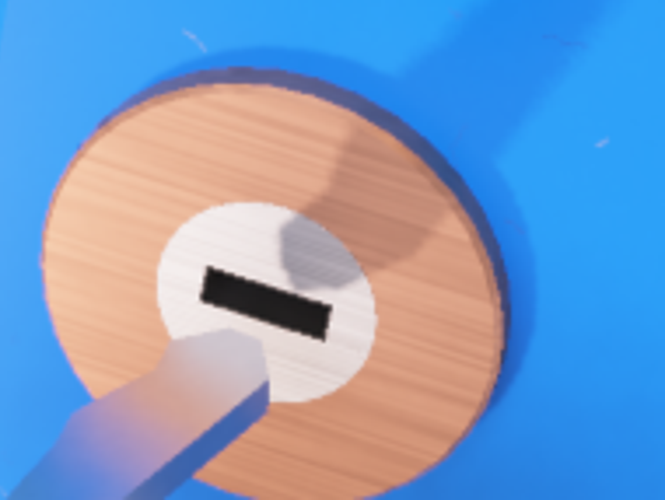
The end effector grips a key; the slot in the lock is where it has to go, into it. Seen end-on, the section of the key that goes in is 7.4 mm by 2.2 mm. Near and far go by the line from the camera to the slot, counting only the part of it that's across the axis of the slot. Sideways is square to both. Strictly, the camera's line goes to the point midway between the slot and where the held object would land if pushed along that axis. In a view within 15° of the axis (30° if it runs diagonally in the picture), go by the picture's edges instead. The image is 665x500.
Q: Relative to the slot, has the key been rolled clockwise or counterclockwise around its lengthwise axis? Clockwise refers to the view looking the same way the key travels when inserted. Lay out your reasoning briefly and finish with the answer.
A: Across its leading end, its midline runs from (228, 344) to (260, 356)
Matched to the slot, that would run from (229, 341) to (260, 359)
So it's rolled about 10° counterclockwise
=> Counterclockwise
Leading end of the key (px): (244, 350)
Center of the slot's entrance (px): (265, 303)
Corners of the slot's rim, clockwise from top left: (206, 263), (333, 304), (325, 342), (198, 301)
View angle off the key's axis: 45°
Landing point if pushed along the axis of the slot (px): (264, 313)
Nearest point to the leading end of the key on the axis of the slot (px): (246, 340)
